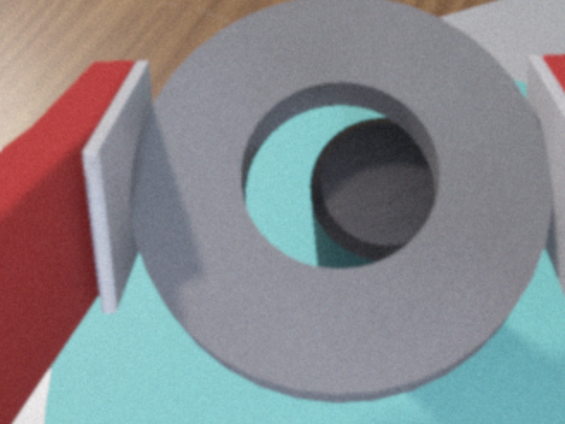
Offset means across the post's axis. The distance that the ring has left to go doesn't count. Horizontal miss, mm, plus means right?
-6.2 mm

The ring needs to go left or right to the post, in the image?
Right

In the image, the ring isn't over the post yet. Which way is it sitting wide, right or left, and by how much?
Left, 6.2 mm

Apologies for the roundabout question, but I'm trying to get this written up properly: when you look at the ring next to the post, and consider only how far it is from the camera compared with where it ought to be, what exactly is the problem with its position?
It's too close to the camera
